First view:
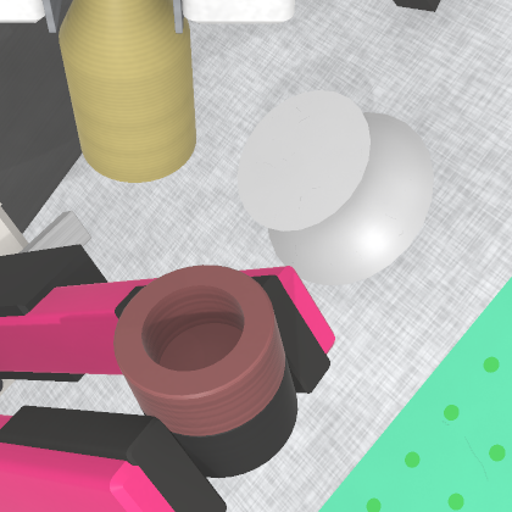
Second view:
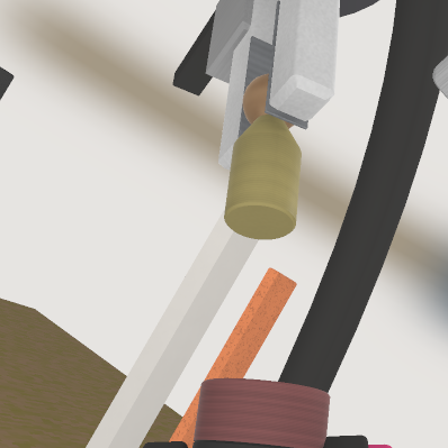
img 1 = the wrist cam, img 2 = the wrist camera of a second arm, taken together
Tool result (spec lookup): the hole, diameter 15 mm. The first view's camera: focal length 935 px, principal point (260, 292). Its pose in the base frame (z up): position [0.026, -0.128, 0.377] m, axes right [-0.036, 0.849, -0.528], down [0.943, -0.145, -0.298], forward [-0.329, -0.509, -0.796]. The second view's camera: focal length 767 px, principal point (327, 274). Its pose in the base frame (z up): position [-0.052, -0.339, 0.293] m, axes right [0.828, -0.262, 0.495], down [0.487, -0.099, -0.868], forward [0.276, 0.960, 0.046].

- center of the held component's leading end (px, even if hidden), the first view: (139, 142)
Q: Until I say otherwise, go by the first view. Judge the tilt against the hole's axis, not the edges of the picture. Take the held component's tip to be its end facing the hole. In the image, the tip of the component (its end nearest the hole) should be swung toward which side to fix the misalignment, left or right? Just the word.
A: right
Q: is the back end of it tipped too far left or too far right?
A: right
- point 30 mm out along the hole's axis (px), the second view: (284, 233)
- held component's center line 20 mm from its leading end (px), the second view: (268, 138)
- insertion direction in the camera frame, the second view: [-0.09, 0.96, -0.28]
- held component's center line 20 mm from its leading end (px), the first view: (120, 4)
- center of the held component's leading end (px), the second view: (259, 223)
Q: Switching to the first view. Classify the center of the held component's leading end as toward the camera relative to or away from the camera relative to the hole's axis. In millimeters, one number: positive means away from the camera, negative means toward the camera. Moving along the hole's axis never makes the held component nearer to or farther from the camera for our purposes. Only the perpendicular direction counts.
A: +4.6
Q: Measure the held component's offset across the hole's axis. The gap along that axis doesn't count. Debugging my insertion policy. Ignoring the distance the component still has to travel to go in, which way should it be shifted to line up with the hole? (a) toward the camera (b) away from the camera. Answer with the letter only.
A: a
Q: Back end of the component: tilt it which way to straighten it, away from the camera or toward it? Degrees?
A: Away from the camera, 6.9°
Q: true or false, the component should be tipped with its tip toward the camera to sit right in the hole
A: true
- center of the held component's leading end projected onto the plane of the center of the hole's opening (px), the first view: (197, 298)
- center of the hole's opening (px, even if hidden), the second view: (266, 388)
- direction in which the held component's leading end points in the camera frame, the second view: [-0.05, 0.89, -0.46]
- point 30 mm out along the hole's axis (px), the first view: (134, 177)
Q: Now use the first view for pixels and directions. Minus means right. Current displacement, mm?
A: -2.1 mm
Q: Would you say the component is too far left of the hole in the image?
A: No
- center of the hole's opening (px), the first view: (192, 326)
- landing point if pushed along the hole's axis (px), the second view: (239, 384)
